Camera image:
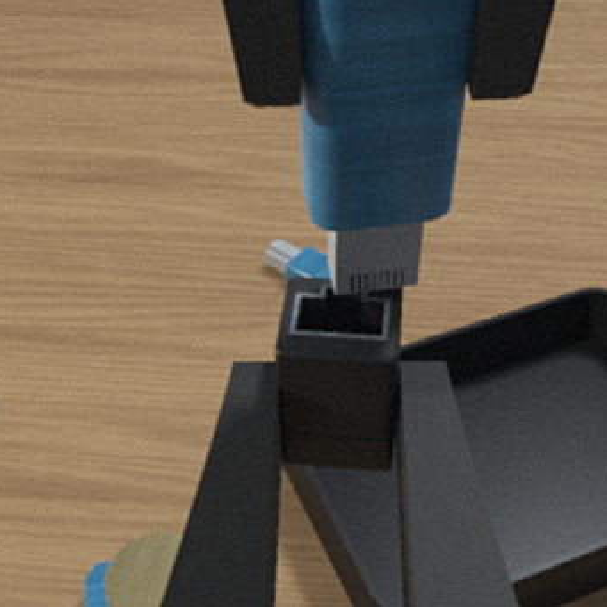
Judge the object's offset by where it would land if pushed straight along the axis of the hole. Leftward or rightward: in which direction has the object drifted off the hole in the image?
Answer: Rightward
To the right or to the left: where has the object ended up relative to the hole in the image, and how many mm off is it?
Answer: To the right, 4 mm
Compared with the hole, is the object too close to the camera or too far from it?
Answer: Too far
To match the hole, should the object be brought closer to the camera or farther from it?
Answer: Closer
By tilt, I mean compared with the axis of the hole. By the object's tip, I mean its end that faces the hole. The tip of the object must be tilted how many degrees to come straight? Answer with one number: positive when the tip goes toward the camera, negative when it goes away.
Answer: +5.9°
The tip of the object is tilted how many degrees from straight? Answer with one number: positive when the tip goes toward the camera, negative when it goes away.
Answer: -5.9°
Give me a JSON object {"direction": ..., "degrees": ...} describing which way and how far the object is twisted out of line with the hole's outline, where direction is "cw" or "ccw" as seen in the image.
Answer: {"direction": "ccw", "degrees": 15.8}
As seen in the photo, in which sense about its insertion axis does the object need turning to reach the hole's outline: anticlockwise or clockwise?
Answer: clockwise
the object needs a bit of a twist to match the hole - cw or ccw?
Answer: cw
